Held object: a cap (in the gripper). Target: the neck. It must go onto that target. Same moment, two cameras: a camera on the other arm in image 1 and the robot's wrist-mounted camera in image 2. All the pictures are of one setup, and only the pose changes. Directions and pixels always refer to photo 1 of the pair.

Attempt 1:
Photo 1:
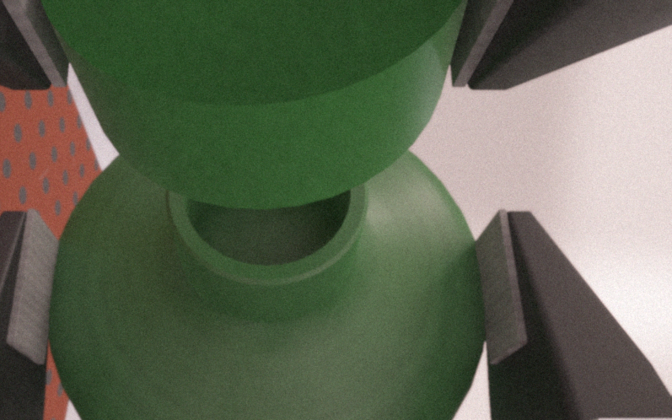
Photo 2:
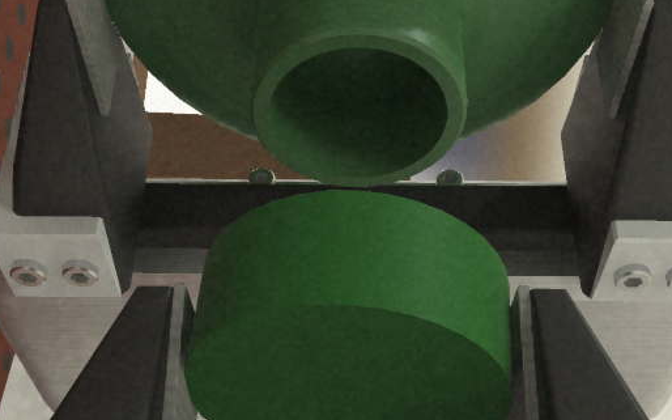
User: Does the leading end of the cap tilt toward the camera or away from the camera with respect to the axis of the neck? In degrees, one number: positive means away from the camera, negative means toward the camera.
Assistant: 0
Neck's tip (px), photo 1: [266, 189]
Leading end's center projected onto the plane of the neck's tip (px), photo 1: [265, 194]

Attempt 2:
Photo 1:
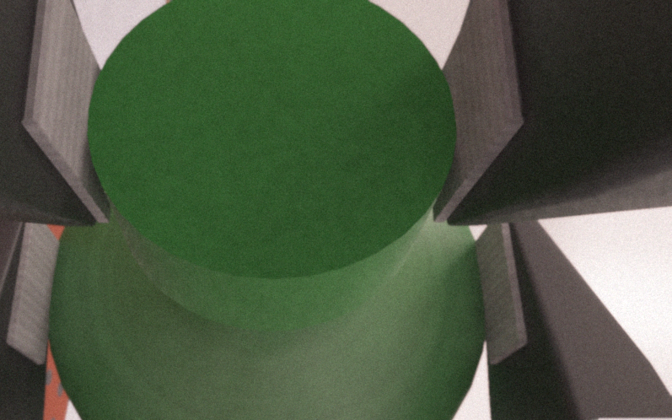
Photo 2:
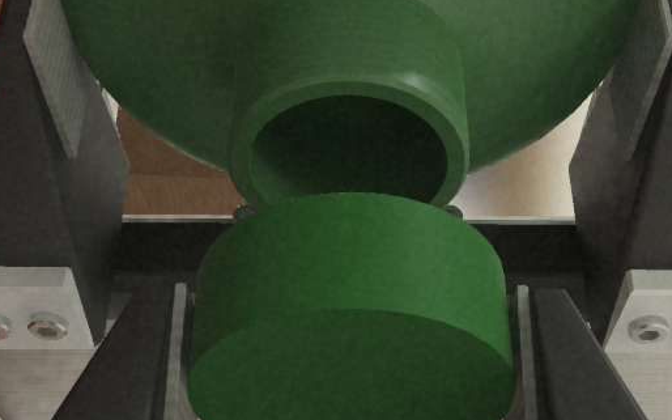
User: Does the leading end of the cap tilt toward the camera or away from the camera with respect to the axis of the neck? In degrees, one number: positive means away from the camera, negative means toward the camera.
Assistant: 0
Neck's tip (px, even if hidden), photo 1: [266, 189]
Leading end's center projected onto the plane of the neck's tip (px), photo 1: [269, 234]

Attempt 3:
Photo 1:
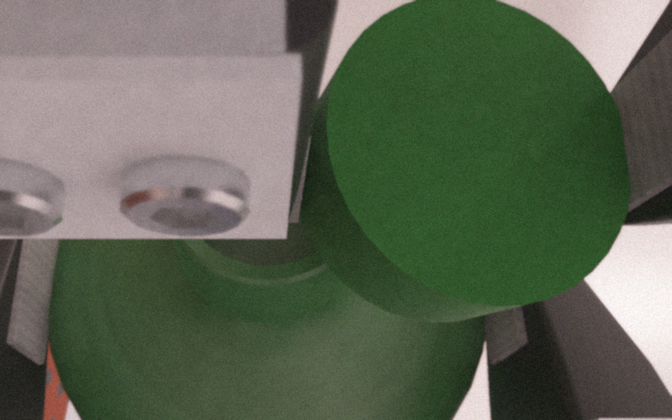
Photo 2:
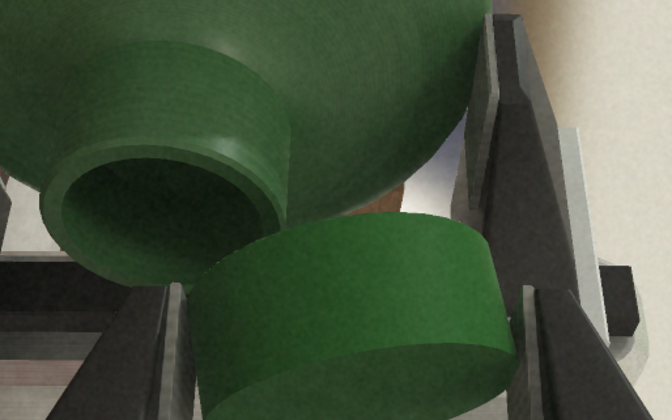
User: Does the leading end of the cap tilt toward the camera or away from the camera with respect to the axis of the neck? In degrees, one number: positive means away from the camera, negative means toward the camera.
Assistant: 10
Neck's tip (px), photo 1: [266, 189]
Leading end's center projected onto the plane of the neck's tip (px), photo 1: [417, 208]

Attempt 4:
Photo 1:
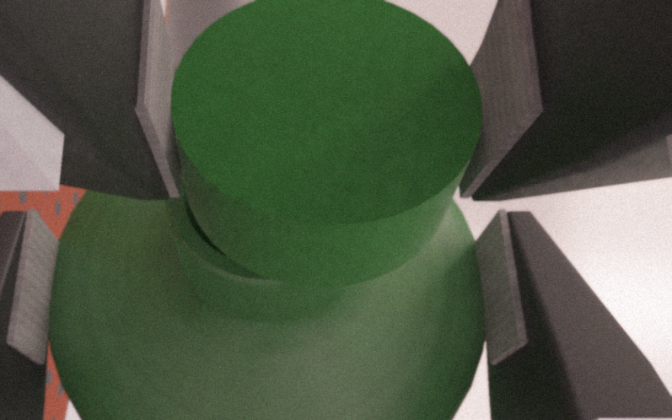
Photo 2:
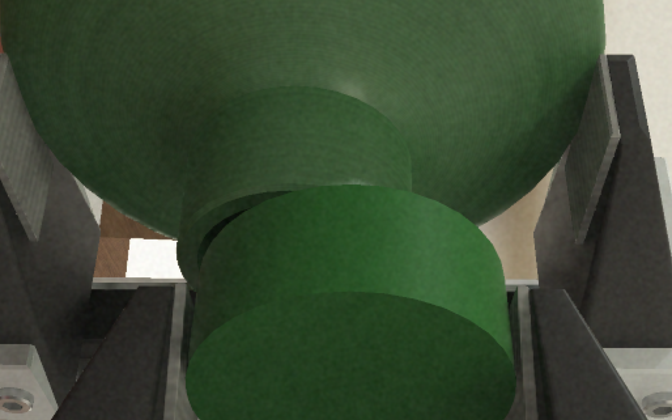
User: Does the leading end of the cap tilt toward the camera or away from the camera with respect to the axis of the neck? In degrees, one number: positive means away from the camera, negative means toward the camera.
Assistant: -4
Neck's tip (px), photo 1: [266, 189]
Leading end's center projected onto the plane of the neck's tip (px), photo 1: [314, 185]

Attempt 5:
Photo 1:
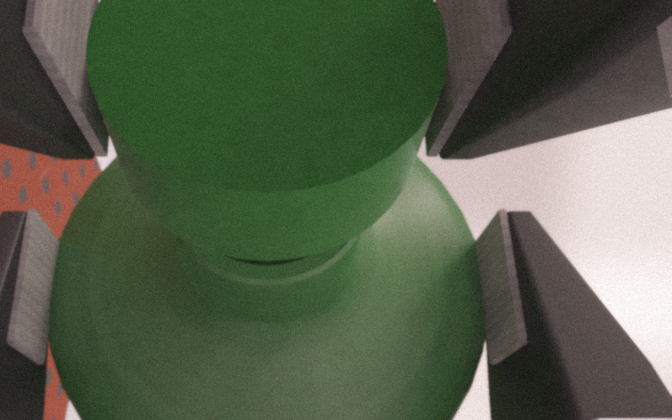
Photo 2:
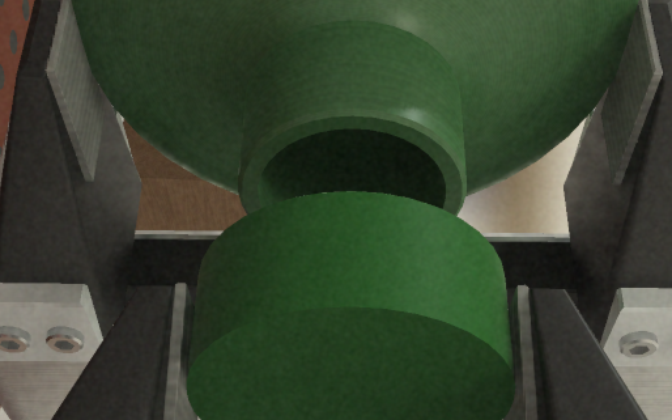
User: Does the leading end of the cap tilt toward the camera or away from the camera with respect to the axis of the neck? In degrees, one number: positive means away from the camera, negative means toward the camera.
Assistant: 0
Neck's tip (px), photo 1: [266, 189]
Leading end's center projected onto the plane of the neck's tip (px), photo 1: [266, 189]
